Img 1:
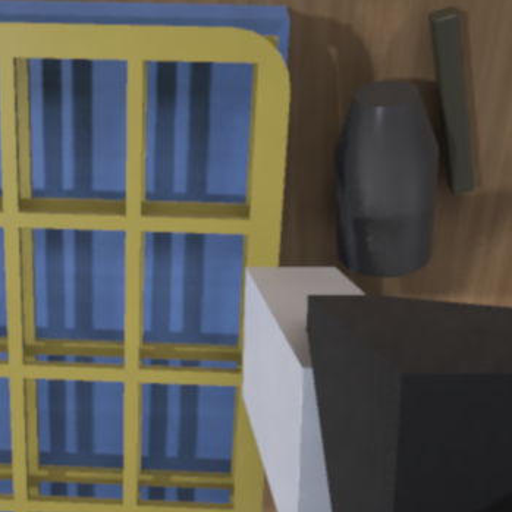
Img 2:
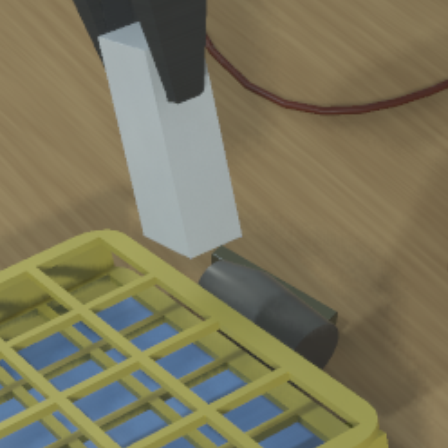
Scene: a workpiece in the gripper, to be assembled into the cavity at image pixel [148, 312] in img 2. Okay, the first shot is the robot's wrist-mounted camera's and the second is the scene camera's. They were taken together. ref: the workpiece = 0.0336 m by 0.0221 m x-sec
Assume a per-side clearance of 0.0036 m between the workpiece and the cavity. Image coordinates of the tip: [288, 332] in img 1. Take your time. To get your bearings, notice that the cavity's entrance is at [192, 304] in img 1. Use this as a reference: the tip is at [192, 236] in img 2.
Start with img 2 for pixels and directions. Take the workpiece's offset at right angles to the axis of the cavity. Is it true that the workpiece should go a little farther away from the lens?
No

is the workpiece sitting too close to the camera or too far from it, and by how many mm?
too far from the camera, 10.6 mm
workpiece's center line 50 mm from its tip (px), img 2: [164, 108]

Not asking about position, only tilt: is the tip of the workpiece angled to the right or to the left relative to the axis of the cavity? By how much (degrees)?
0°

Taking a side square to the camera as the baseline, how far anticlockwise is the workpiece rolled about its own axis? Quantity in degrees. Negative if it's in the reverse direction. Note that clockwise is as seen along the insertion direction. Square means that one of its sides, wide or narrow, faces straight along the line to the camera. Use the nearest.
27

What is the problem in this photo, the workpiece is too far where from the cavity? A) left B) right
B
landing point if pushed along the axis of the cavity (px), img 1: [279, 304]
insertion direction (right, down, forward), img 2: [0.20, 0.85, 0.48]

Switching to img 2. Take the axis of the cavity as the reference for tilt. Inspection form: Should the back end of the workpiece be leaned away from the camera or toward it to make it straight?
The back end should be leaned 6° toward the camera.
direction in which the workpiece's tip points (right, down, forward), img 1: [0.00, -0.20, 0.98]
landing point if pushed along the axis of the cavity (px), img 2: [203, 285]
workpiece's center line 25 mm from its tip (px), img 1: [306, 363]
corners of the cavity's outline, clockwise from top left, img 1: [140, 231], [249, 234], [241, 373], [138, 369]
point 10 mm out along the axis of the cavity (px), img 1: [192, 316]
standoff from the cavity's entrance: 21.2 mm
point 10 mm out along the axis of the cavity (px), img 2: [143, 289]

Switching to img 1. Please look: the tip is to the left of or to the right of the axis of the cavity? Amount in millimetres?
right, 23.9 mm

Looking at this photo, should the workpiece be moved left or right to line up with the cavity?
It should be moved left.

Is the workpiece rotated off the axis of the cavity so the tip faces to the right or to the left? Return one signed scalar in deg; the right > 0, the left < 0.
-4
